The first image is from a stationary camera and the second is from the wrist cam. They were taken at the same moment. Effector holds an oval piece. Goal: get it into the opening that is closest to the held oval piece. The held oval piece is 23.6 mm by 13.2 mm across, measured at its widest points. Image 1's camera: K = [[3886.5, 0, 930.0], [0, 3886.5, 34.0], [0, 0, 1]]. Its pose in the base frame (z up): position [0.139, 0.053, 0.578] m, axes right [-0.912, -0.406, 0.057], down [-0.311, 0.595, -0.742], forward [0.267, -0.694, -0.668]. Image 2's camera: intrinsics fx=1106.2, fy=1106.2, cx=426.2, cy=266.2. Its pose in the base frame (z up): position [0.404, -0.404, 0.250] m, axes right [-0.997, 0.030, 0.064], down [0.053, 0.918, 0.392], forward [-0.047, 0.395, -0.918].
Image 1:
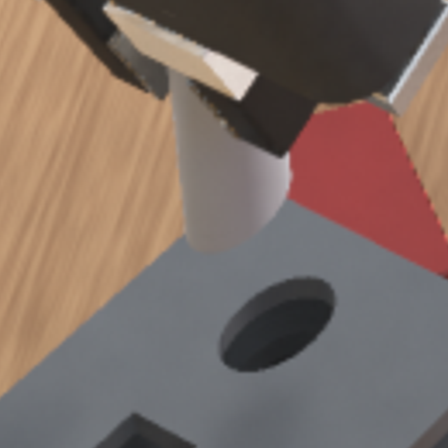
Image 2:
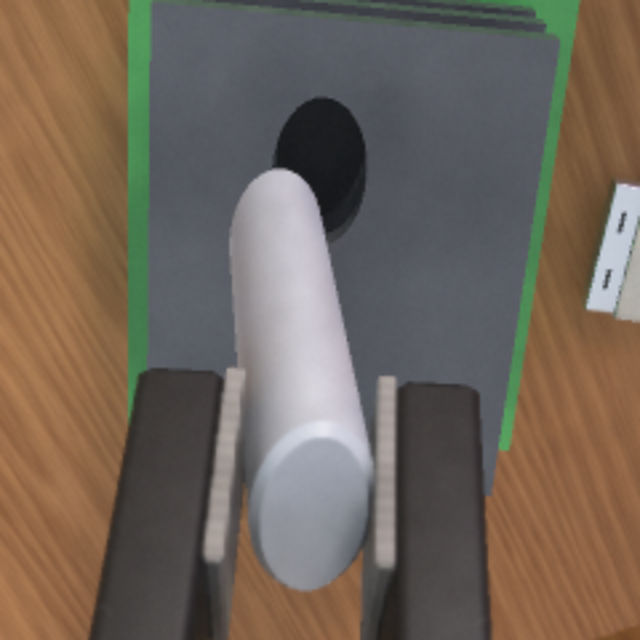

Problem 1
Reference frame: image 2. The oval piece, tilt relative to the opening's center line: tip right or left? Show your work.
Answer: Tip at (275, 238)
50 mm back along its center line: (308, 478)
If it were straight, that would be at (245, 419)
The difference has a component of 70.0 px right
At about 9.65 px/mm, that's 70.0 / 9.65 = 7.3 mm
Its tail end leans asin(7.3 / 50) = 8° that way, so its tip points left
So: Left
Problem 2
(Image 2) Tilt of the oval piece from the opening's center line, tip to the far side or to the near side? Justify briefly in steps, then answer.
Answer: If it were straight, the oval piece would be seen about 22° from end-on
It's seen about 31° from end-on
Its tail end leans 31 - 22 = 9° to the far side, so its tip points to the near side
So: Near side
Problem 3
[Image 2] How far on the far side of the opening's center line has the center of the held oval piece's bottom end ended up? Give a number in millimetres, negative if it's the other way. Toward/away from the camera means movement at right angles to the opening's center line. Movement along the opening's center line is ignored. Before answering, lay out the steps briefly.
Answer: Image 2: tip at (275, 238), opening at (319, 174)
Image 1: tip at (238, 206), opening at (277, 323)
Let g be the gap along the axis, d the offset away from image 2's camera, and s the offset to the right in image 2
s ≈ -5.5 mm
In image 2 it looks 9.8 mm out along the axis: 0.32 g + 0.95 d + 0.04 s = 9.8
In image 1 it looks 20.7 mm out along the axis: 0.69 g - 0.51 d - 0.51 s = 20.7
Solving: g = 27.0 mm, d = 1.5 mm
So: 1.5
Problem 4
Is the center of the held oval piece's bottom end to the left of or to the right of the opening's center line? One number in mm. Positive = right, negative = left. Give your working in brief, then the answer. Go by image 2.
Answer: Tip at (275, 238), opening at (319, 174)
Gap along the axis ≈ 27.0 mm
Pushed straight in, it lands at (285, 178)
Its miss has a component of 33.1 px left
Scale that way ≈ 6.06 px/mm
Offset = 33.1 / 6.06 = 5.5 mm
So: -5.5
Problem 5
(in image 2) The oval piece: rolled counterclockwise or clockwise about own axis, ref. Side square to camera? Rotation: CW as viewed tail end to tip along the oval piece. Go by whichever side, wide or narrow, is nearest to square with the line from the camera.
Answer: Clockwise
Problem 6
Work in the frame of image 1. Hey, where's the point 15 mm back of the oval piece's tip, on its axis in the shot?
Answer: (234, 157)
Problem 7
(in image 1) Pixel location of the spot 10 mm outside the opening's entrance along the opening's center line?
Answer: (274, 284)
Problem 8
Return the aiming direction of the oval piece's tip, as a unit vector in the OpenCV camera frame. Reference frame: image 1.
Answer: [-0.09, 0.59, 0.80]
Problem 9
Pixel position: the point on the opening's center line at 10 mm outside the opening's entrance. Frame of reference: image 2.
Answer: (318, 194)
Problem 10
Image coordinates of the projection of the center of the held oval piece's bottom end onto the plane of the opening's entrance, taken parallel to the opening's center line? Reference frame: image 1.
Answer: (248, 315)
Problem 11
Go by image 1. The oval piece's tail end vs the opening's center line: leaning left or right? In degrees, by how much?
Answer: 0 degrees
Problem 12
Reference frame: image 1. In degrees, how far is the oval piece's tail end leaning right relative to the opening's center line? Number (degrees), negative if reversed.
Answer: 0
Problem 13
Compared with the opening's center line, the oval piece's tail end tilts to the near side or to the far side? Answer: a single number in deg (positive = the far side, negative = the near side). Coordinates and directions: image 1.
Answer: -12
